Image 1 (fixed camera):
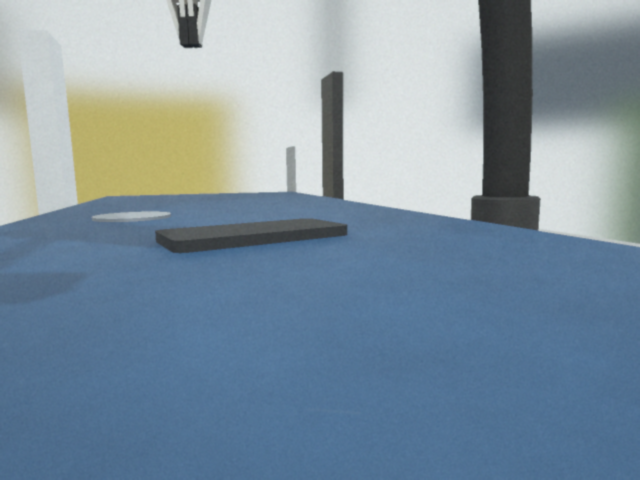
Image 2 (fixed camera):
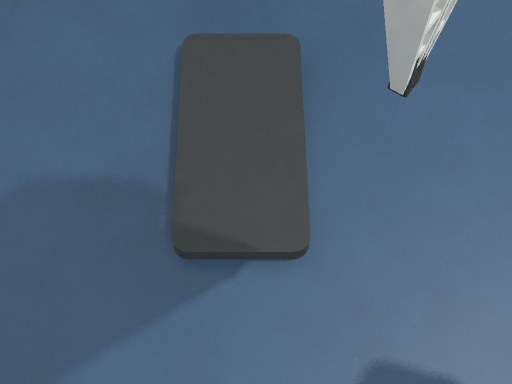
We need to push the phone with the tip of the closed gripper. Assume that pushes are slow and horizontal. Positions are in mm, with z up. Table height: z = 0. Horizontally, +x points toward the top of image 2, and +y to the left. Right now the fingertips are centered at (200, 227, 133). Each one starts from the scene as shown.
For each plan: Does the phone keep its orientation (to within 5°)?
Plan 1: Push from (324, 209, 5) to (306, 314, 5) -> No.
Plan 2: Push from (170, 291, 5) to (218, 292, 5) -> Yes.
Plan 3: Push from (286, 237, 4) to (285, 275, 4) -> No.
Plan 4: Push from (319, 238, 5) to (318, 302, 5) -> No.
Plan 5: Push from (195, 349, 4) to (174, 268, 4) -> No.
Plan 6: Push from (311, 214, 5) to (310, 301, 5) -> No.
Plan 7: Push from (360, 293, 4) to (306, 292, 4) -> Yes.
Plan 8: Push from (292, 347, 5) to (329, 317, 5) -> No.
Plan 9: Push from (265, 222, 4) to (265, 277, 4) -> Yes.
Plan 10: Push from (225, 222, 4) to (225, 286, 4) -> No.
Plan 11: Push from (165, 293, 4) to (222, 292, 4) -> Yes.
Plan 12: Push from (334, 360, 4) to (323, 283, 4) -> No.
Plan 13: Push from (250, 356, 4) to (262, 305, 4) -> Yes.
